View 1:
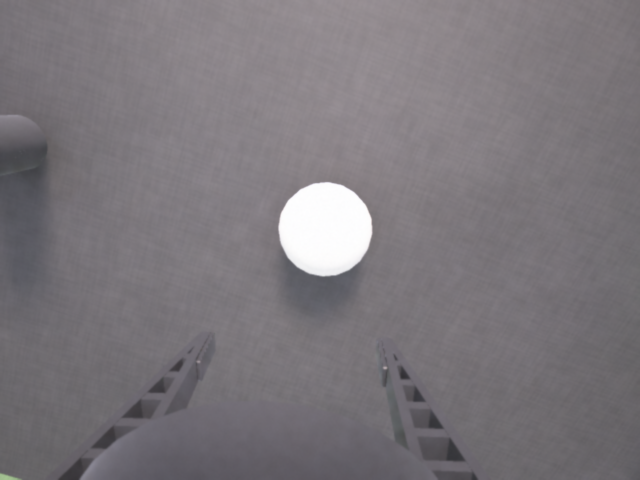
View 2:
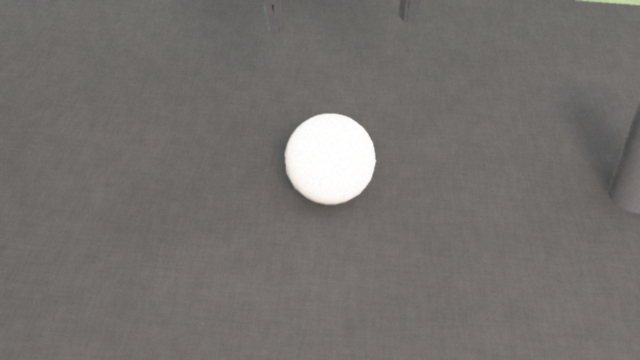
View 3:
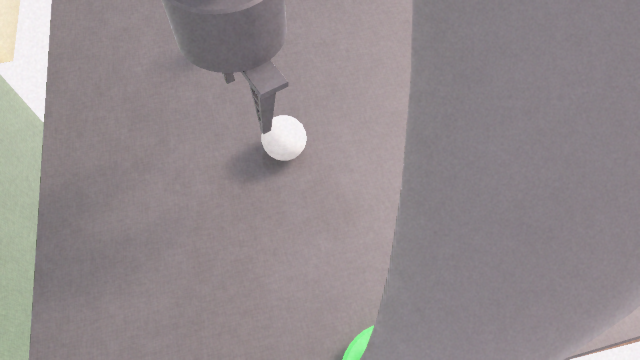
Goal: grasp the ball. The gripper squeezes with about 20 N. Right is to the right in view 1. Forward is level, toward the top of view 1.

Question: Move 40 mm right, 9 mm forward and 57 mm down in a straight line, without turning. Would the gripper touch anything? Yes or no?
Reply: Yes
